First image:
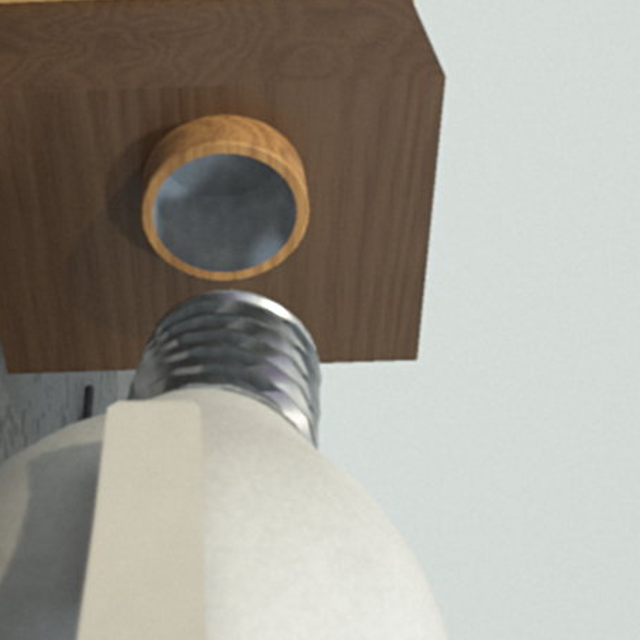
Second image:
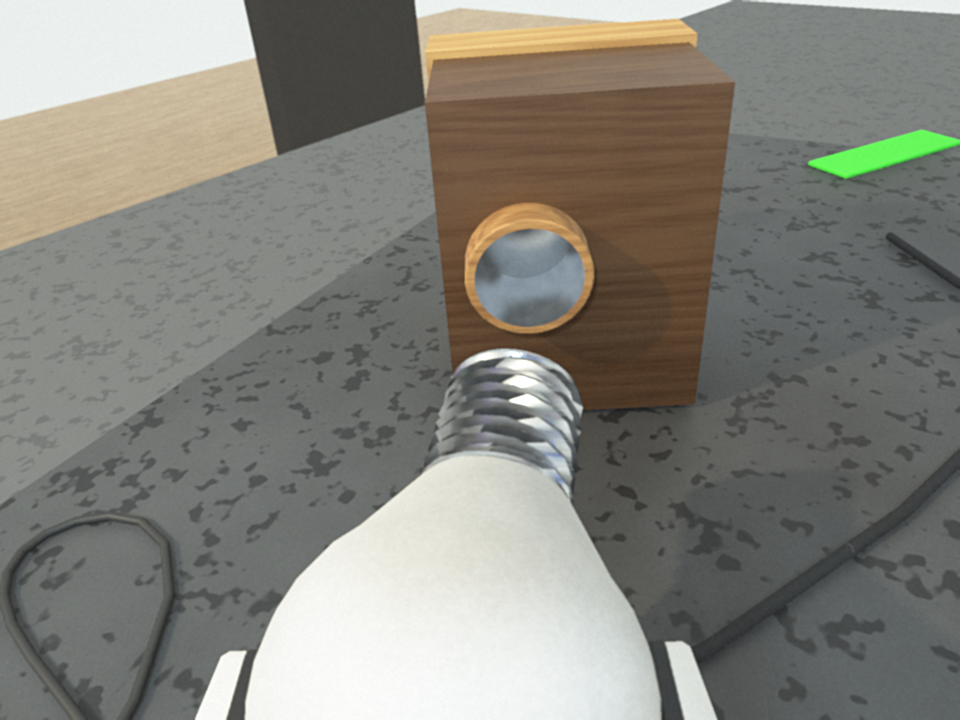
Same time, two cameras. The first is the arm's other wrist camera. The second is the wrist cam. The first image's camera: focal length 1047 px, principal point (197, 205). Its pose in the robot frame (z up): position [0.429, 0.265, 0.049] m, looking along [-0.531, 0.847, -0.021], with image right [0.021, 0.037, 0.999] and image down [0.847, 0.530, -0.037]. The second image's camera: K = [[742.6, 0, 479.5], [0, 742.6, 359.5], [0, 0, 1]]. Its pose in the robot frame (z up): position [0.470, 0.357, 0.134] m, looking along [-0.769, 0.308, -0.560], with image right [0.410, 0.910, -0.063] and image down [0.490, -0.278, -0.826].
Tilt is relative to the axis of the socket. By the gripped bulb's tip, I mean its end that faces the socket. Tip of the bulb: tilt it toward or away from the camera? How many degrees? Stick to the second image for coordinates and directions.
Away, 7°
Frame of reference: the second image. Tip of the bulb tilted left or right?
Right
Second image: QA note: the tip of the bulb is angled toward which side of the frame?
Right
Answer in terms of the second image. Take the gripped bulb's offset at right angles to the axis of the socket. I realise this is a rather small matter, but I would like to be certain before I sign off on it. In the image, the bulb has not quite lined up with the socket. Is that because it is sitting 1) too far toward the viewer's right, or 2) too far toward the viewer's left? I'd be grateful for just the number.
2
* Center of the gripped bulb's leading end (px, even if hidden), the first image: (232, 364)
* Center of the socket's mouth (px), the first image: (224, 215)
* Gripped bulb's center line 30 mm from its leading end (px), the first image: (205, 500)
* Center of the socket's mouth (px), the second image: (529, 279)
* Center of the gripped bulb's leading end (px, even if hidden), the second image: (514, 396)
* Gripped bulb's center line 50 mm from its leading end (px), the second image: (465, 648)
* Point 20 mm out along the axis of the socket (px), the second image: (535, 323)
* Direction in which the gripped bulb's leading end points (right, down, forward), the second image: [0.17, -0.66, 0.73]
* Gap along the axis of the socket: 46 mm
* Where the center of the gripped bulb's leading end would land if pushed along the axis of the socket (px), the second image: (506, 281)
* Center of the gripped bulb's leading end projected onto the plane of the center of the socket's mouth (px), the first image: (224, 189)
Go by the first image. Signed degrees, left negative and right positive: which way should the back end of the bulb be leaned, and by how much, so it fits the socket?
+7°
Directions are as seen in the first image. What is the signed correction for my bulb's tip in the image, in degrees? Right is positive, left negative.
-7°
